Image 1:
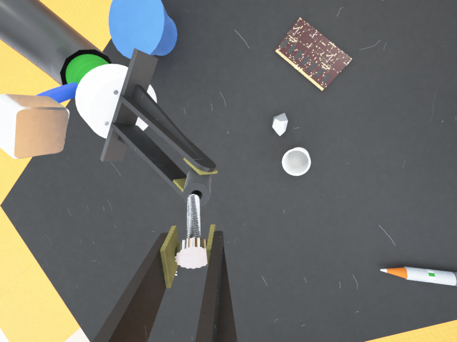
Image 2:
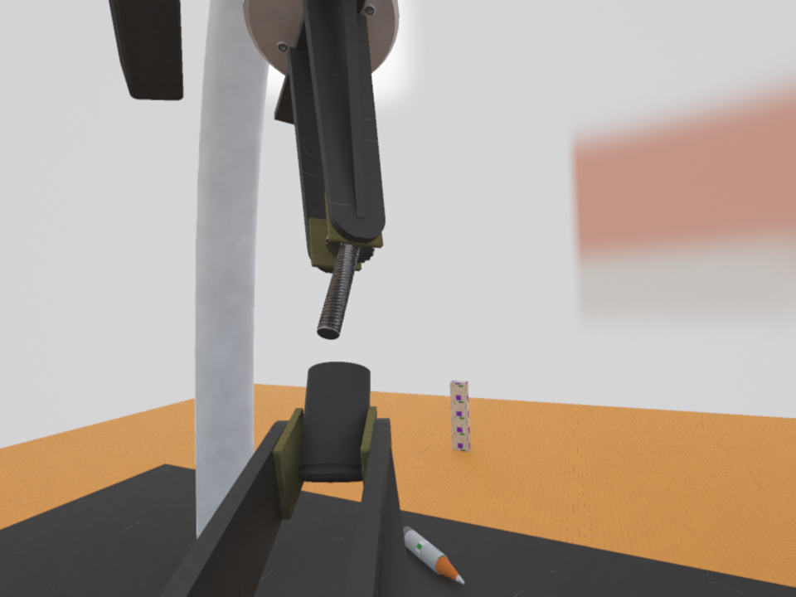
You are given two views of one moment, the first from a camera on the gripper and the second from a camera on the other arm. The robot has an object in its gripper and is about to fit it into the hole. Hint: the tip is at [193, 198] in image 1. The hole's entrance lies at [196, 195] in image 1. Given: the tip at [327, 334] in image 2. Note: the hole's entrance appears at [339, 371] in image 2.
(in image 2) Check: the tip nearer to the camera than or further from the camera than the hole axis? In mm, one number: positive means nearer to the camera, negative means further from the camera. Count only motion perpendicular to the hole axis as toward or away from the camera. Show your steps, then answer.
Image 2: tip at [327, 334], hole at [339, 371]
Image 1: tip at [193, 198], hole at [196, 195]
Let g be the gap along the axis, d the offset away from image 2's camera, and s the offset to the right in image 2
s ≈ -4.6 mm
In image 2 it looks 11.8 mm out along the axis: 0.95 g - 0.3 d - 0.01 s = 11.8
In image 1 it looks -1.7 mm across the axis (right is positive): 1.0 d - 0.08 s = -1.7
Solving: g = 11.7 mm, d = -2.1 mm
Final answer: 2.1
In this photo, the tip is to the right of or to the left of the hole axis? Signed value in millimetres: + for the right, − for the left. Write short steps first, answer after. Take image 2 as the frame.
Tip at [327, 334], hole at [339, 371]
Gap along the axis ≈ 11.7 mm
Pushed straight in, it lands at [325, 368]
Its miss has a component of 14.6 px to the left
Scale that way ≈ 3.17 px/mm
Offset = 14.6 / 3.17 = 4.6 mm
Final answer: -4.6
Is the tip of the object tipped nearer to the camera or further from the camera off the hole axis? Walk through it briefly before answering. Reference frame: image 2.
Tip at [327, 334]
30 mm back along its center line: [345, 265]
If it were straight, that would be at [333, 258]
The difference has a component of 5.4 px further from the camera
At about 1.48 px/mm, that's 5.4 / 1.48 = 3.6 mm
Its back end leans asin(3.6 / 30) = 7° that way, so its tip points nearer to the camera
Final answer: nearer
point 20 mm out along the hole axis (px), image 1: [194, 211]
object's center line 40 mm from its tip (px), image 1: [193, 249]
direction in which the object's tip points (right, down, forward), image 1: [-0.13, -0.59, 0.80]
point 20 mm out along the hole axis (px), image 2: [342, 315]
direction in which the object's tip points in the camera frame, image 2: [-0.12, 0.80, -0.59]
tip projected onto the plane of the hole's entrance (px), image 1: [194, 189]
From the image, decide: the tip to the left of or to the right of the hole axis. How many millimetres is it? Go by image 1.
left, 1.8 mm
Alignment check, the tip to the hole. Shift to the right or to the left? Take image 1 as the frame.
right
